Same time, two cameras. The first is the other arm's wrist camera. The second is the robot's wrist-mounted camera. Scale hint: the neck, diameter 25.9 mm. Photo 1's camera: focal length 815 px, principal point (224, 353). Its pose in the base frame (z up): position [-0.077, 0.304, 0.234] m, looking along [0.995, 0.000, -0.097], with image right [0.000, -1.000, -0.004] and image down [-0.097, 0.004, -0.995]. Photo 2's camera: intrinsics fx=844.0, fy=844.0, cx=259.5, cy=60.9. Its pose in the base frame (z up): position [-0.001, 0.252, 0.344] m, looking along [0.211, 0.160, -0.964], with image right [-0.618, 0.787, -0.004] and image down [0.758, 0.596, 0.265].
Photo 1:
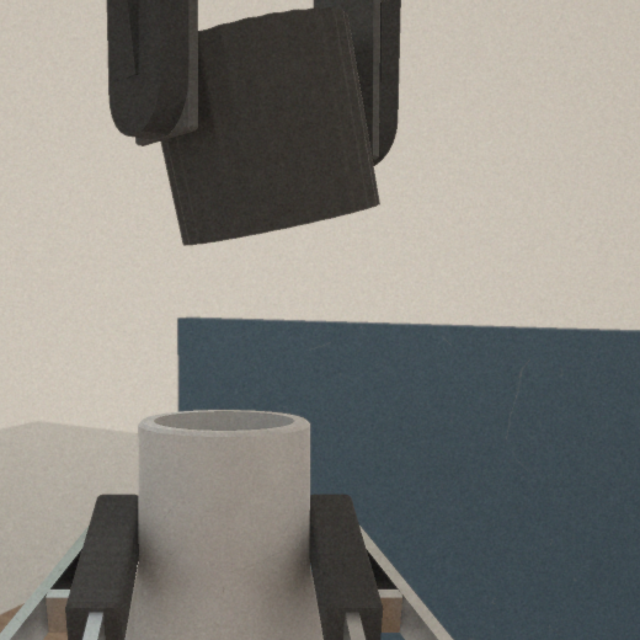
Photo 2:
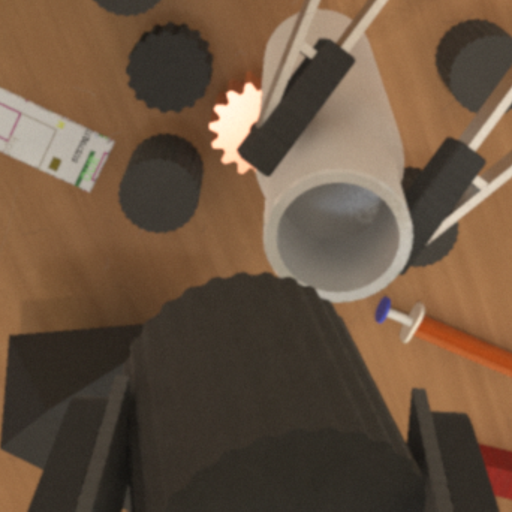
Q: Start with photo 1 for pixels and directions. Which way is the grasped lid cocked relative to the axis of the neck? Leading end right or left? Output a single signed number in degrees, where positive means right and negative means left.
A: 12
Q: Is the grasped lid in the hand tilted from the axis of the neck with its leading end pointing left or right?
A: right
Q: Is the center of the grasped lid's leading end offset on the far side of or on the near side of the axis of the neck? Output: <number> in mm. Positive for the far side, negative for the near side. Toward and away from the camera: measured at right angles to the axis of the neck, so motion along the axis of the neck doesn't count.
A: 13.4
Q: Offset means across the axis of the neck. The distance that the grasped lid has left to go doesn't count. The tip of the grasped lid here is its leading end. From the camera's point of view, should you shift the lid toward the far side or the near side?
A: The near side
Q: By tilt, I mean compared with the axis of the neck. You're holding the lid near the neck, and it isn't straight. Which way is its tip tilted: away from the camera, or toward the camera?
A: away
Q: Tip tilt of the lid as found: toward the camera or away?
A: As found, the tip is tilted 8° away from the camera.
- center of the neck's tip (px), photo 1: (224, 420)
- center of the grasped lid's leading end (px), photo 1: (280, 224)
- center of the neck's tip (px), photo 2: (337, 238)
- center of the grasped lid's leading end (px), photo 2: (239, 374)
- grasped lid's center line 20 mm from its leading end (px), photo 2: (271, 484)
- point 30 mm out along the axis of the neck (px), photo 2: (349, 345)
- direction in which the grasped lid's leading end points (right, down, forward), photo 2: [-0.21, -0.31, 0.93]
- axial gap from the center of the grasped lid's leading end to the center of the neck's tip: 30.7 mm
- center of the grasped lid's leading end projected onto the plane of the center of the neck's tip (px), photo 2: (249, 260)
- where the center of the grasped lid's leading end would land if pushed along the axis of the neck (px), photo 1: (279, 409)
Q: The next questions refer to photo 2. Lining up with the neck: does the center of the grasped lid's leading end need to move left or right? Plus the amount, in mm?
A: right, 15.4 mm
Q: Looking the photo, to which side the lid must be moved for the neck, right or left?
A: Right
